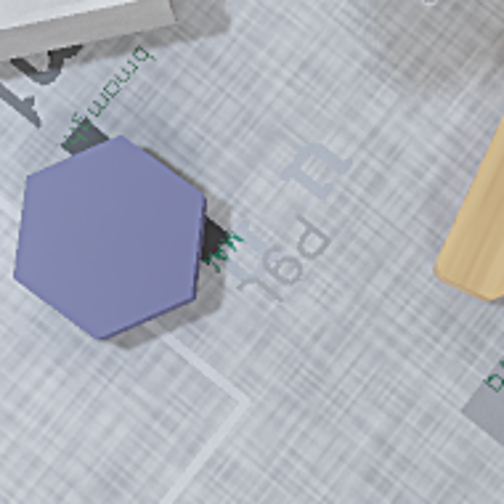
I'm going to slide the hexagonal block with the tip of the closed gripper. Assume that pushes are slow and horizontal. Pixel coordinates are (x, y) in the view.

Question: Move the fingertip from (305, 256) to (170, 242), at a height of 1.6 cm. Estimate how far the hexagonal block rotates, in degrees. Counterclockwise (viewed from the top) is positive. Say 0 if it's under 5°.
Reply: 0
